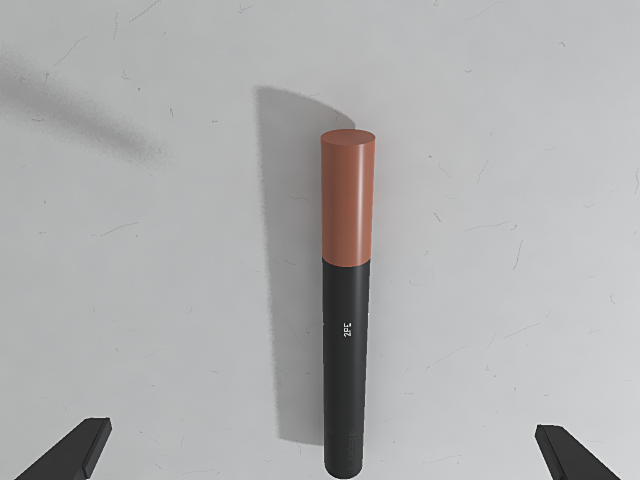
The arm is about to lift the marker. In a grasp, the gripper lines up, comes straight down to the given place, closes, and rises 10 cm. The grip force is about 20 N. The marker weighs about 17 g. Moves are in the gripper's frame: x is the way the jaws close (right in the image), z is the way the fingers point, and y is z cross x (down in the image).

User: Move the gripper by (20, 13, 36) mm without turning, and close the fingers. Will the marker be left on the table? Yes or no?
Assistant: Yes

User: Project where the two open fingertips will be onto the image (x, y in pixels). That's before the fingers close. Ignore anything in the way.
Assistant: (221, 366) and (552, 371)
